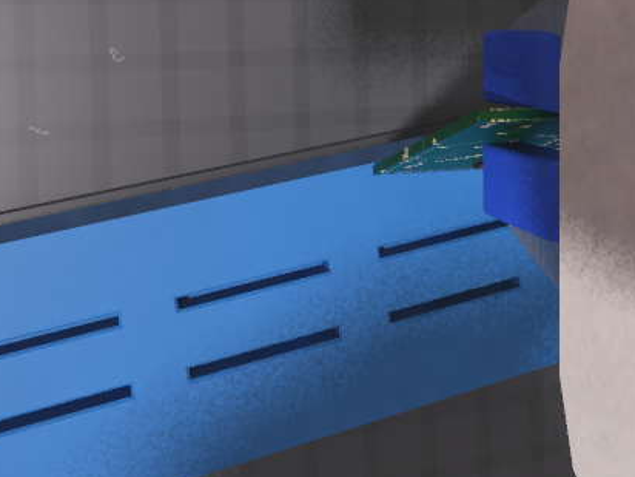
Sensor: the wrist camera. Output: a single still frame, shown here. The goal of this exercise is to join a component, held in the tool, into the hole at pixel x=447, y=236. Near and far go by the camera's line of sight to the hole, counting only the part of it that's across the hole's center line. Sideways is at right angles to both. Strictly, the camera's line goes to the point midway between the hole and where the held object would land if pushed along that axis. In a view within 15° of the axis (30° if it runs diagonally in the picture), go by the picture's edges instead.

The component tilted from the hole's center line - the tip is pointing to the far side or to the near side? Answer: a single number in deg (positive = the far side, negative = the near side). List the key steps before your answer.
Tip at (441, 167)
30 mm back along its center line: (506, 140)
If it were straight, that would be at (513, 193)
The difference has a component of 24.8 px to the near side
At about 6.02 px/mm, that's 24.8 / 6.02 = 4.1 mm
Its tail end leans asin(4.1 / 30) = 8° that way, so its tip points to the far side
Answer: 8
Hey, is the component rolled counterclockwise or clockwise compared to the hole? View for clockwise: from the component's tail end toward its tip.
clockwise
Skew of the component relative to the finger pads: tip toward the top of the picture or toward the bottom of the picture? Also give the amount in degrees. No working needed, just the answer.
down, 15°
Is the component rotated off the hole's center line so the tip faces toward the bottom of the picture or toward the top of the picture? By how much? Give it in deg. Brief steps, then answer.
Tip at (441, 167)
30 mm back along its center line: (506, 140)
If it were straight, that would be at (513, 193)
The difference has a component of 45.1 px toward the top of the picture
At about 6.65 px/mm, that's 45.1 / 6.65 = 6.8 mm
Its tail end leans asin(6.8 / 30) = 13° that way, so its tip points toward the bottom of the picture
Answer: down, 13°
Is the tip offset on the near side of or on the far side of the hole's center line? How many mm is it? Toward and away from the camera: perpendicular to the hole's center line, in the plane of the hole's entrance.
near side, 8.0 mm
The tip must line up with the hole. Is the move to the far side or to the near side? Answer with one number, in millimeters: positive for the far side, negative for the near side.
8.0
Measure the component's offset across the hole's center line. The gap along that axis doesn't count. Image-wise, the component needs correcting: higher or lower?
Lower
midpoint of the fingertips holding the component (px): (504, 122)
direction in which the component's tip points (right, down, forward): [-0.30, 0.26, 0.92]
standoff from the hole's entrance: 3.5 mm
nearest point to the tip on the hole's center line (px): (454, 240)
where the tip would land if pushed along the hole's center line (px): (434, 164)
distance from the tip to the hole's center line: 13.6 mm
